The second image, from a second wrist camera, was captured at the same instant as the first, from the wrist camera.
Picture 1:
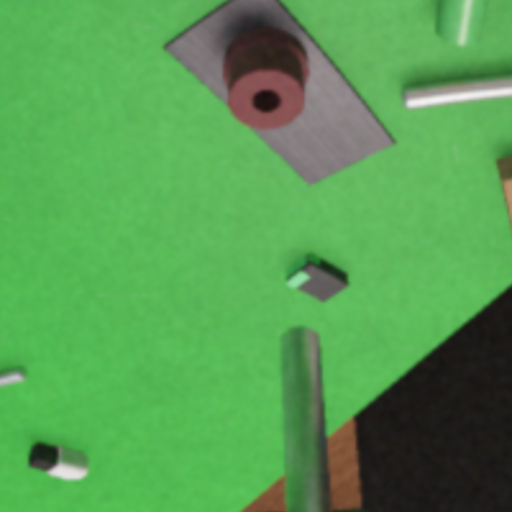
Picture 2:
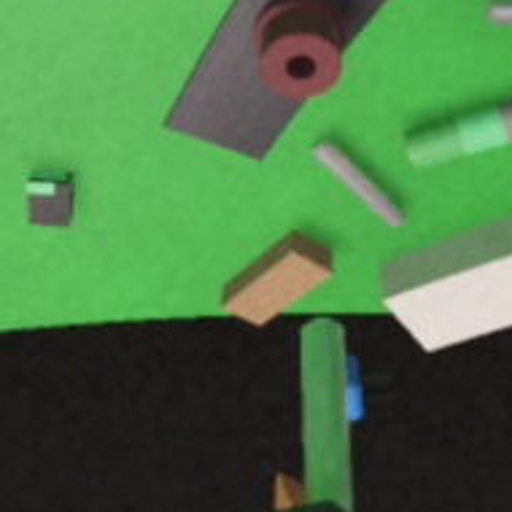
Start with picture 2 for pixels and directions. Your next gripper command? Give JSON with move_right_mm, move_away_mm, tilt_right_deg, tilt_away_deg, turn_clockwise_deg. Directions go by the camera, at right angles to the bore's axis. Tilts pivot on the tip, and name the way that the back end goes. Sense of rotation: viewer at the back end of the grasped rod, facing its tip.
{"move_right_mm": -1.8, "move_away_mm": -5.5, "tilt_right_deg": 1, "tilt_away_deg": 0, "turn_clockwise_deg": 0}
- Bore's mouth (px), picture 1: [266, 101]
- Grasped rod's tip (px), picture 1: [299, 332]
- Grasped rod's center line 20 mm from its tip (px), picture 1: [304, 418]
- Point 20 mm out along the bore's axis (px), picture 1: [267, 141]
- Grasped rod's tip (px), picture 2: [322, 325]
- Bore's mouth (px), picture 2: [301, 67]
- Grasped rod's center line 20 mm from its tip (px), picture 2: [325, 415]
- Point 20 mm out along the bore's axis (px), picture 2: [303, 109]
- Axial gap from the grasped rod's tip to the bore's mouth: 83.9 mm
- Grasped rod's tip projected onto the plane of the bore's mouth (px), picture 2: [308, 83]
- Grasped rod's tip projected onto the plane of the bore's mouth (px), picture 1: [286, 101]

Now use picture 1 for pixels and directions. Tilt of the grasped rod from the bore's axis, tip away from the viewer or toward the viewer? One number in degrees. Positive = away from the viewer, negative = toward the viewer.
-1
